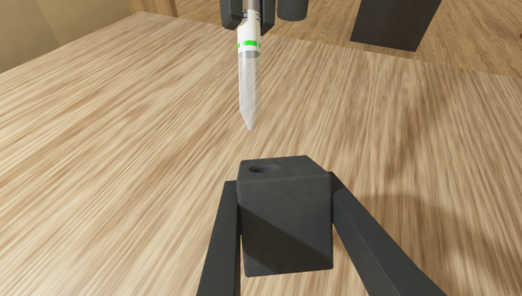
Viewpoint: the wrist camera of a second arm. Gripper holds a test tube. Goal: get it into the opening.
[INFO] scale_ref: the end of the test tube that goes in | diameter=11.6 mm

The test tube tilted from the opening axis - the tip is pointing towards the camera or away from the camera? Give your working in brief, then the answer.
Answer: If it were straight, the test tube would be seen about 85° from end-on
It's seen about 92° from end-on
Its back end leans 92 - 85 = 7° away from the camera, so its tip points towards the camera
Final answer: Towards
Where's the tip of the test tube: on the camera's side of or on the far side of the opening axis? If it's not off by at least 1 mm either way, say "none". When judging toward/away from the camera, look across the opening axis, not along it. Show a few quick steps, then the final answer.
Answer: Tip at (251, 130), opening at (264, 168)
Gap along the axis ≈ 16.8 mm
Pushed straight in, it lands at (253, 161)
Its miss has a component of 7.3 px away from the camera
Scale that way ≈ 0.47 px/mm
Offset = 7.3 / 0.47 = 15.5 mm
Final answer: Far side
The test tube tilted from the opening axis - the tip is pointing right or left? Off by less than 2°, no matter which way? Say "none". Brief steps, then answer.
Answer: Tip at (251, 130)
50 mm back along its center line: (249, 32)
If it were straight, that would be at (243, 27)
The difference has a component of 5.1 px right
At about 2.0 px/mm, that's 5.1 / 2.0 = 2.6 mm
Its back end leans asin(2.6 / 50) = 3° that way, so its tip points left
Final answer: Left
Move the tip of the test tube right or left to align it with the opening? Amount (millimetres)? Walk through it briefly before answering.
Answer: Tip at (251, 130), opening at (264, 168)
Gap along the axis ≈ 16.8 mm
Pushed straight in, it lands at (253, 161)
Its miss has a component of 10.1 px left
Scale that way ≈ 2.0 px/mm
Offset = 10.1 / 2.0 = 5.0 mm
Final answer: 5.0 mm right
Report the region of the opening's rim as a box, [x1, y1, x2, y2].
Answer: [250, 164, 278, 172]
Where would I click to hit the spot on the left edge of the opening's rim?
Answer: (250, 169)
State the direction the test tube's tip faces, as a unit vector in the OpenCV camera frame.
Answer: [0.02, 1.00, 0.04]
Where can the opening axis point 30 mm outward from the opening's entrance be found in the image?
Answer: (259, 103)
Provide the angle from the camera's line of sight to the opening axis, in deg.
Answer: 76
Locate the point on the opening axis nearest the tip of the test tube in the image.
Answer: (262, 132)
